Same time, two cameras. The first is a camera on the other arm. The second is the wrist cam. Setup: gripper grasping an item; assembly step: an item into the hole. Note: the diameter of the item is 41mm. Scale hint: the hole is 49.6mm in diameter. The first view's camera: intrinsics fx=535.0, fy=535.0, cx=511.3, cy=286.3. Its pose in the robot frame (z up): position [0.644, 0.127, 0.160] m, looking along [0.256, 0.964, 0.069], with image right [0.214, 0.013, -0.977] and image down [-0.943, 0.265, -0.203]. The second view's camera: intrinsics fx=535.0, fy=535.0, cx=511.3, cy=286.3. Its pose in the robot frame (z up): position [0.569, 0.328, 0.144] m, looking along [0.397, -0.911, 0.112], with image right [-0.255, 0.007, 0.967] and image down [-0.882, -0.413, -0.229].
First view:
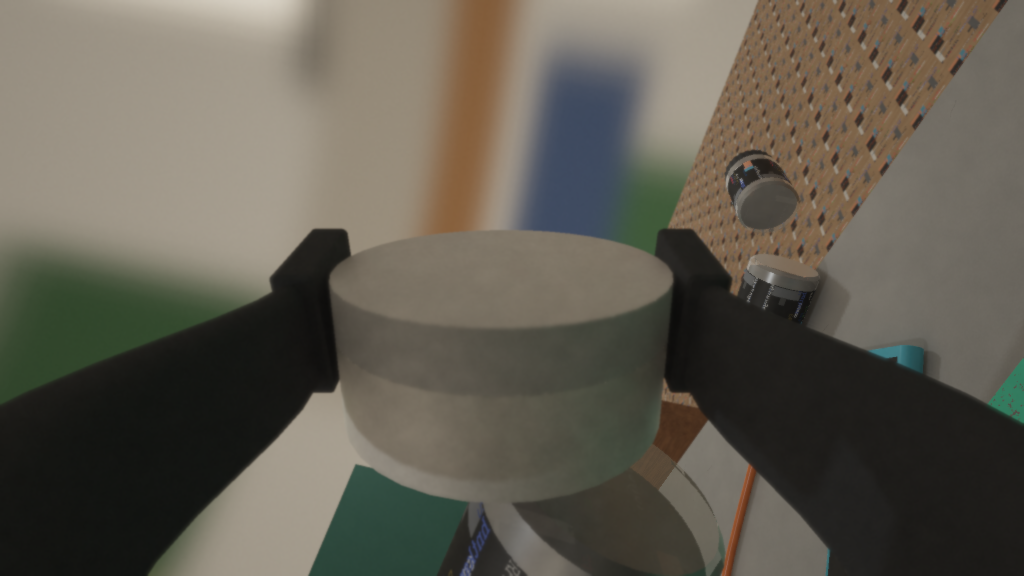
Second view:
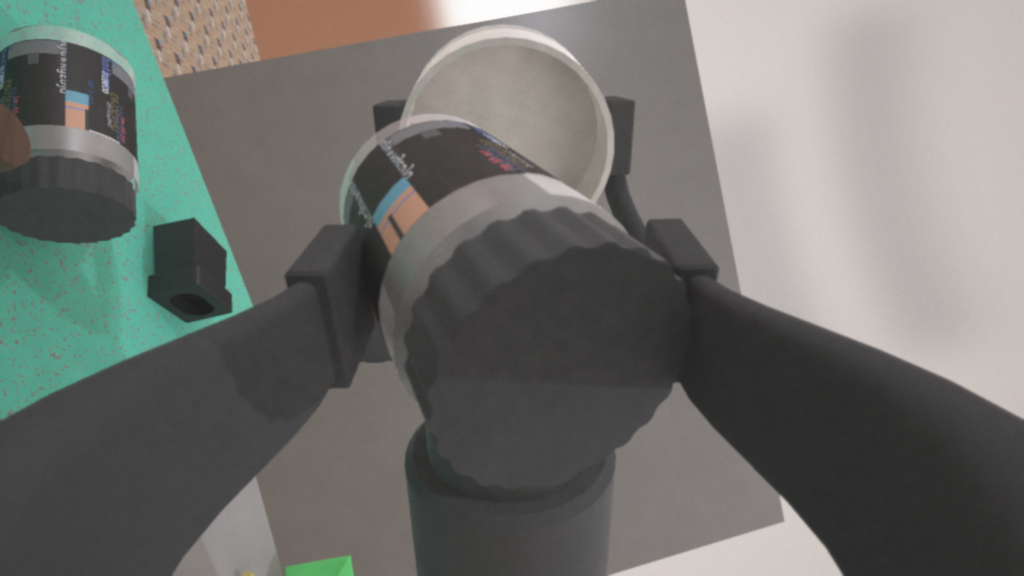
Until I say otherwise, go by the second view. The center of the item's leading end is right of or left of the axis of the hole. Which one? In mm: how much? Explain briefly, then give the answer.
Leading end at [429, 202], hole at [506, 155]
Gap along the axis ≈ 10.9 mm
Pushed straight in, it lands at [433, 185]
Its miss has a component of 71.7 px left
Scale that way ≈ 4.06 px/mm
Offset = 71.7 / 4.06 = 17.7 mm
So: 17.7 mm left
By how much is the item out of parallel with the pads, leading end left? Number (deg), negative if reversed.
+23
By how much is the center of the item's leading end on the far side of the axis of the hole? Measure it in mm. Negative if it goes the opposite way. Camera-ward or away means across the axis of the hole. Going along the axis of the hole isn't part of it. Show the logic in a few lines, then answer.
The second view: leading end at [429, 202], hole at [506, 155]
The first view: leading end at [613, 477], hole at [502, 397]
Let g be the gap along the axis, d the offset away from the second view's camera, and s the offset to the right in the second view
s ≈ -17.7 mm
In the second view it looks 8.5 mm out along the axis: 0.32 g + 0.93 d + 0.2 s = 8.5
In the first view it looks 13.3 mm out along the axis: 0.87 g + 0.5 d + 0.04 s = 13.3
Solving: g = 10.8 mm, d = 9.2 mm
So: +9.2
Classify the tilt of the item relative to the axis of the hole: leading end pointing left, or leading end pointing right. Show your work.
Leading end at [429, 202]
50 mm back along its center line: [515, 308]
If it were straight, that would be at [402, 331]
The difference has a component of 111.4 px right
At about 6.42 px/mm, that's 111.4 / 6.42 = 17.4 mm
Its tail end leans asin(17.4 / 50) = 20° that way, so its leading end points left
So: Left
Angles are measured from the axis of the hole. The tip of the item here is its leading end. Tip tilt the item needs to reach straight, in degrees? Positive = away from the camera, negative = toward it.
-4°
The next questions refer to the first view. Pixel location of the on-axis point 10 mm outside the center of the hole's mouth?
[503, 446]
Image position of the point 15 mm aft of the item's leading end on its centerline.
[578, 542]
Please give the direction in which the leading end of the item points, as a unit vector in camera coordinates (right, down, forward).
[0.35, -0.88, -0.32]
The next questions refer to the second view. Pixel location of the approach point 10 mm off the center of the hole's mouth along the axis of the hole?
[508, 169]
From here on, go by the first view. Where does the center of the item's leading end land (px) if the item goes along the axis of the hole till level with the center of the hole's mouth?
[617, 420]
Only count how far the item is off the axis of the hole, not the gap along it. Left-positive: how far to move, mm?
19.1 mm
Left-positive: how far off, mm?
-19.1 mm
